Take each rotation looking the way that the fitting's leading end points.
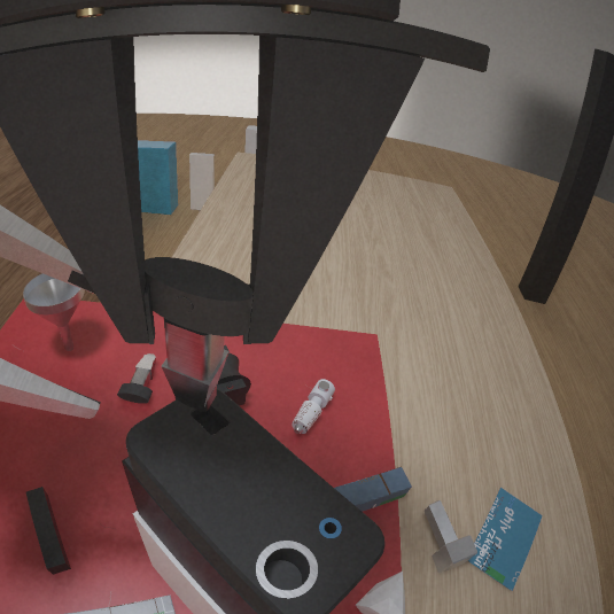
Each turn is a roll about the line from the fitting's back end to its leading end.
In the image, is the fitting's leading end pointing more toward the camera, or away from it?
away
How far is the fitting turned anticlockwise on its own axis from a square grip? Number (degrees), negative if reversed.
-25
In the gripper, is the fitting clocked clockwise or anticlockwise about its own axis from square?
clockwise
